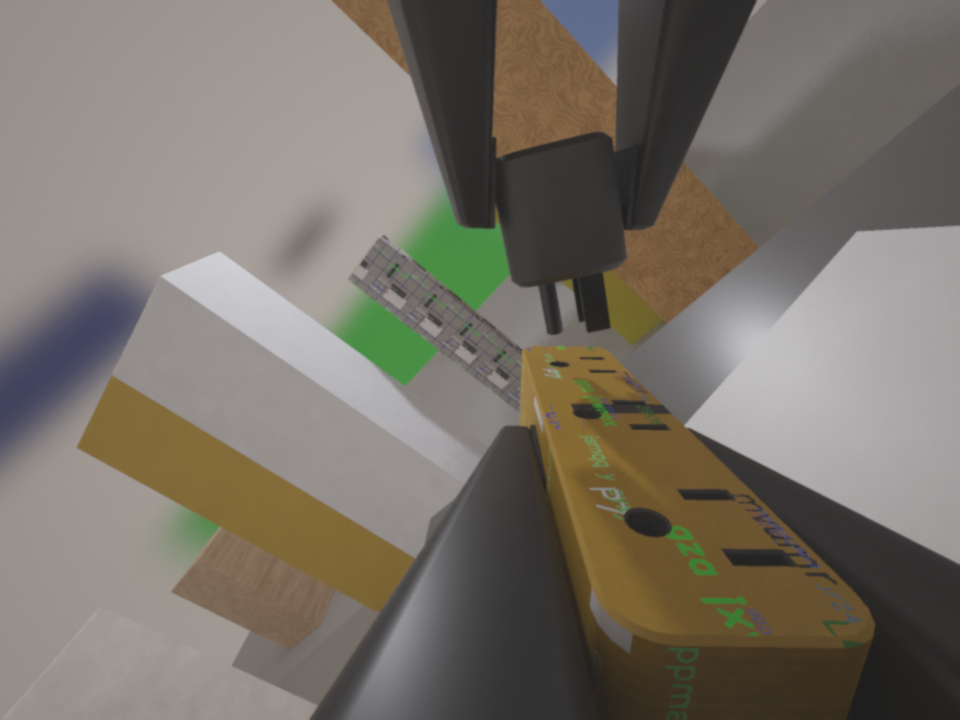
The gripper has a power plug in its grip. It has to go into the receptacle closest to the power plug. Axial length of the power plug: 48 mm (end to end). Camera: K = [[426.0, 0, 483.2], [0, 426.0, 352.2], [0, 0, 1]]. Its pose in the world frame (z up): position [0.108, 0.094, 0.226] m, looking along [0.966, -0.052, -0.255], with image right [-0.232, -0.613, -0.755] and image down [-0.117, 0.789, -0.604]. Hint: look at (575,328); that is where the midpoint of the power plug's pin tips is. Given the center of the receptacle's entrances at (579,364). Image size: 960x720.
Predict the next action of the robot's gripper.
Tilt the power plug's rear end 13° right and 4° away from the camera, pivoting on its tip. Twist it 2° counterclockwise, as seen from its rear end. Shift the power plug 1.8 mm right and 1.4 mm away from the camera. Then guide it straight in.
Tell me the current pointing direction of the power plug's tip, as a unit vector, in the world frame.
[0.11, 0.59, -0.80]
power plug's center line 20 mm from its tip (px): (564,259)
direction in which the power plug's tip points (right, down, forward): [0.22, 0.94, 0.28]
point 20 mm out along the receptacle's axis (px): (584,296)
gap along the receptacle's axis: 10.9 mm
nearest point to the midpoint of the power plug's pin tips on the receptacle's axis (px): (582,328)
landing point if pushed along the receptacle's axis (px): (573,365)
